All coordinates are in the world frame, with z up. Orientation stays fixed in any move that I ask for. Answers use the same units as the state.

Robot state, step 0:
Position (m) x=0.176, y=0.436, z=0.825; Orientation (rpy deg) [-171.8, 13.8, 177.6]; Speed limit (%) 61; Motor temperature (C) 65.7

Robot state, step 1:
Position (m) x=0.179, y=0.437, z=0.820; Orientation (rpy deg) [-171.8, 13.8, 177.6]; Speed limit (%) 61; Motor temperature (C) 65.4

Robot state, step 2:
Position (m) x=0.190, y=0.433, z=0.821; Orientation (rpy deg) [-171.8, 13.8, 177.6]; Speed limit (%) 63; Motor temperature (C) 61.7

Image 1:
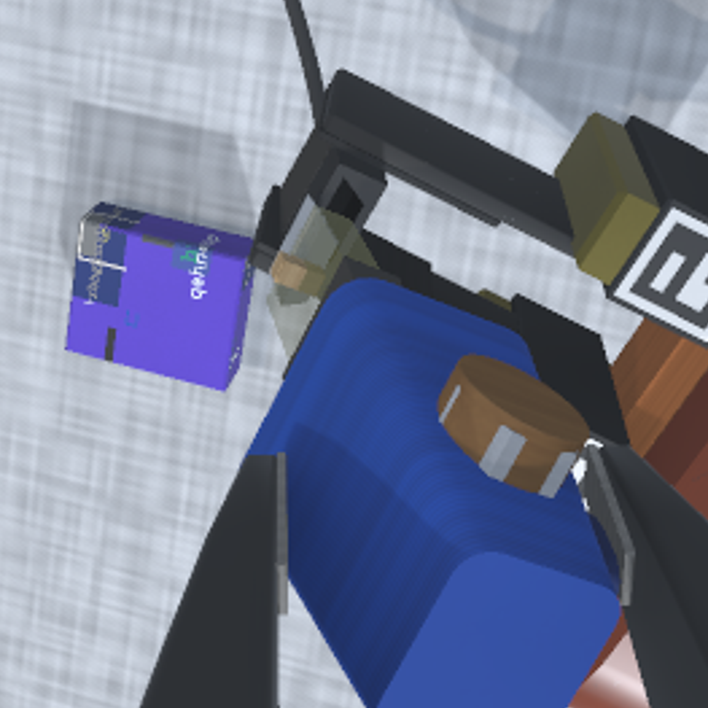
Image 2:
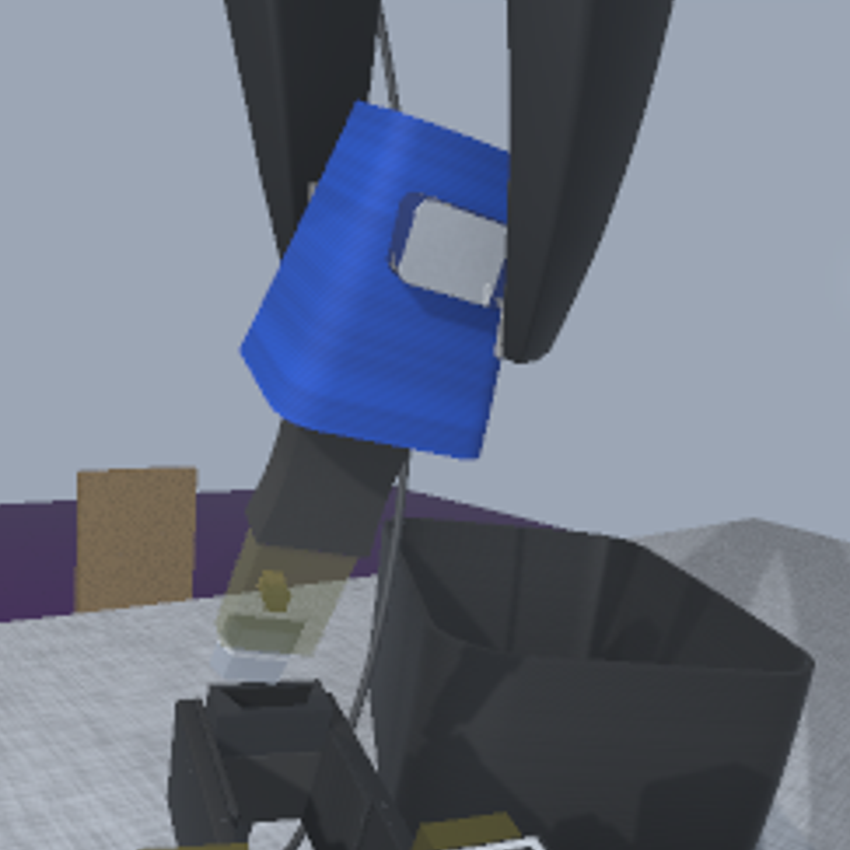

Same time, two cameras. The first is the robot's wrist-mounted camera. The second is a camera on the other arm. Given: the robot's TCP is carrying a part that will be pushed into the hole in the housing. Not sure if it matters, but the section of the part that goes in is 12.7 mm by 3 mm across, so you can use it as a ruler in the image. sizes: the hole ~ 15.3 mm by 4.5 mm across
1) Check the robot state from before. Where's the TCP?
x=0.190, y=0.433, z=0.821
